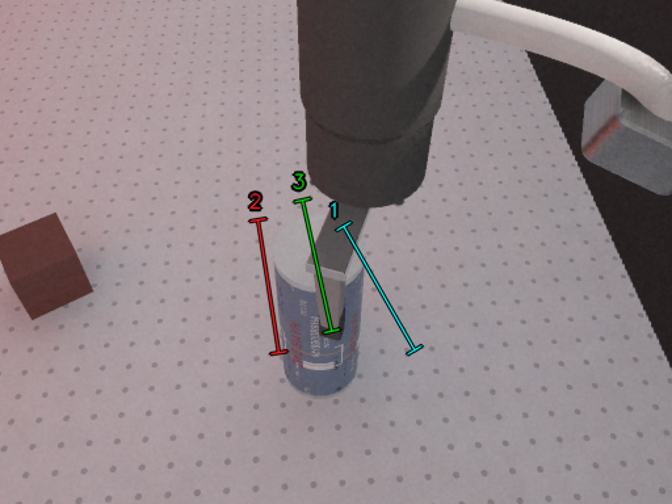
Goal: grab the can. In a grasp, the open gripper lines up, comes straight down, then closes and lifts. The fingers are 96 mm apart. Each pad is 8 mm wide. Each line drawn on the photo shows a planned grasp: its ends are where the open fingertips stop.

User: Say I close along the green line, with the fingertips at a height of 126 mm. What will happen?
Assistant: It's held firmly, and lifts cleanly.
